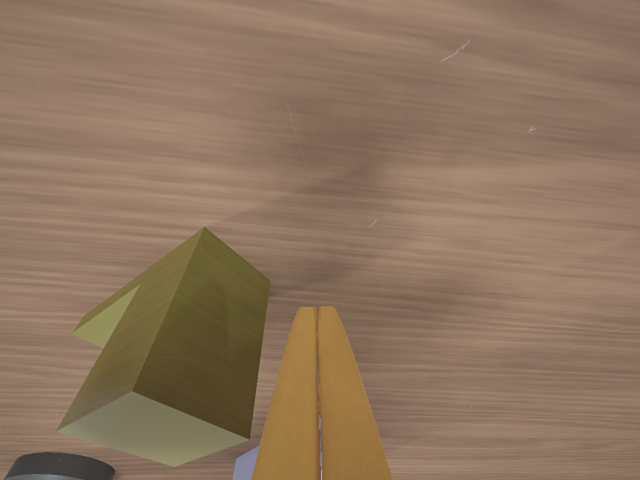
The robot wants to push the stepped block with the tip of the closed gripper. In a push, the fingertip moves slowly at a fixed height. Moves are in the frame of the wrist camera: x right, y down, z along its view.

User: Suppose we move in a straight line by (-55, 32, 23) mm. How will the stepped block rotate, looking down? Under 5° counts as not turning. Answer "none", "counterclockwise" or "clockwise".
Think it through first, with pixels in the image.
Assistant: The push goes from (316, 313) to (165, 386).
In the image, it goes mostly left.
The center of mass is at (180, 333). Projected to the push's height, it's at (157, 392).
The push's line passes through the center of mass.
Pushing left, through the center of mass, slides it with almost no turn.
Answer: none

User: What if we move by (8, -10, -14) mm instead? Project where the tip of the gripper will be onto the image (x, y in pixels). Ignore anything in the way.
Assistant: (348, 285)

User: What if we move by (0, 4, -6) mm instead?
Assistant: (316, 331)

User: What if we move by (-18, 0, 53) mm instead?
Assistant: (279, 286)
